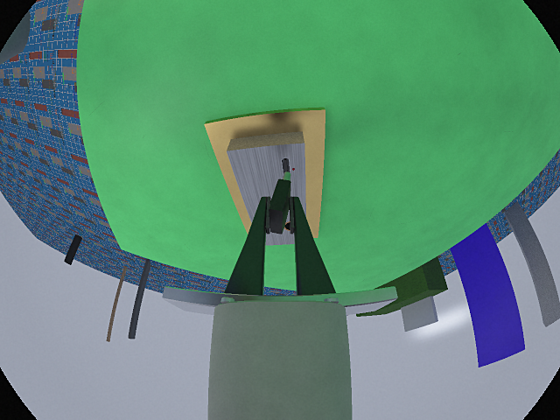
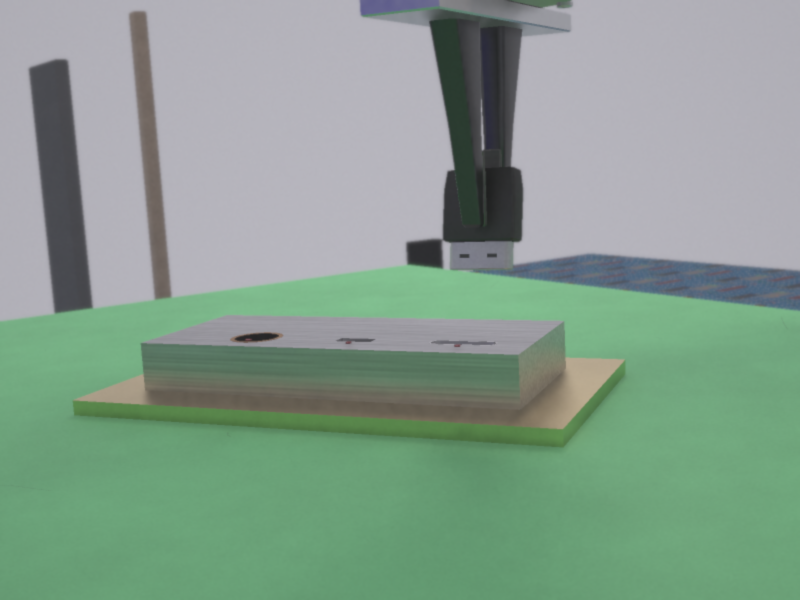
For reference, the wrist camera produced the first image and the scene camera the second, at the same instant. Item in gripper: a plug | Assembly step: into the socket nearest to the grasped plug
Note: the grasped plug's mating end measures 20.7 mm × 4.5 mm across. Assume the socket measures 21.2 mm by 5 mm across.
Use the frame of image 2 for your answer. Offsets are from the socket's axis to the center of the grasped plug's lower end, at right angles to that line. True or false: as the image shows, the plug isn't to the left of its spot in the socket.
True
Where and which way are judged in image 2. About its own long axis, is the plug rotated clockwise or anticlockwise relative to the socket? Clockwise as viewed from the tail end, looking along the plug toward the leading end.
clockwise
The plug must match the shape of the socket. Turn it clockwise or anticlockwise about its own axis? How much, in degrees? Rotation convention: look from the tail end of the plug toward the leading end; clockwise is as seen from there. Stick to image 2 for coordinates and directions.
anticlockwise, 6°
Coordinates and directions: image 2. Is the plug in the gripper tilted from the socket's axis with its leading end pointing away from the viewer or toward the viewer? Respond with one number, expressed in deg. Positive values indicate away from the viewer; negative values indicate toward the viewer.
-12
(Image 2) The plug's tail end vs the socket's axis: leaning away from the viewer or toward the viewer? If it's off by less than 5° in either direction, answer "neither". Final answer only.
away
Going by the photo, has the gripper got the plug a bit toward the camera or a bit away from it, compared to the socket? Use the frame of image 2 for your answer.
A bit toward the camera, 3.0 mm.
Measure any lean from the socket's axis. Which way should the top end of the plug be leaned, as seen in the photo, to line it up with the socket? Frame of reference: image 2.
Left
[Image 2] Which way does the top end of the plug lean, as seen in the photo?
Right
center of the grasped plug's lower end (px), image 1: x=287, y=183
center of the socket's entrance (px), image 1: x=286, y=169
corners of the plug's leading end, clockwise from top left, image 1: x=284, y=171, x=291, y=172, x=290, y=195, x=283, y=194
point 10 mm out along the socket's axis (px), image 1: x=286, y=178
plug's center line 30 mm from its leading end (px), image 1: x=276, y=222
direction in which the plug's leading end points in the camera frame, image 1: [0.22, -0.77, 0.60]
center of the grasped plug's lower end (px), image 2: x=480, y=269
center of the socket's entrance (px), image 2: x=463, y=342
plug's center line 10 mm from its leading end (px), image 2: x=481, y=237
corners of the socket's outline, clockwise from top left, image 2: x=428, y=343, x=434, y=340, x=498, y=342, x=493, y=345
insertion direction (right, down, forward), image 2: [0.06, 0.99, 0.15]
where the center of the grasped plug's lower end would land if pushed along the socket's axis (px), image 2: x=484, y=343
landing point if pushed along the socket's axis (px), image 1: x=286, y=162
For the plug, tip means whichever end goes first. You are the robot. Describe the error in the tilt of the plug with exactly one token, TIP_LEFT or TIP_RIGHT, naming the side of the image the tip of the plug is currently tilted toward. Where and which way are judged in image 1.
TIP_RIGHT
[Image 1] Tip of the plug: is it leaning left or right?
Right.
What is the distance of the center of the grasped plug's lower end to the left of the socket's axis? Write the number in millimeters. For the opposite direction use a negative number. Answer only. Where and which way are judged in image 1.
-0.3
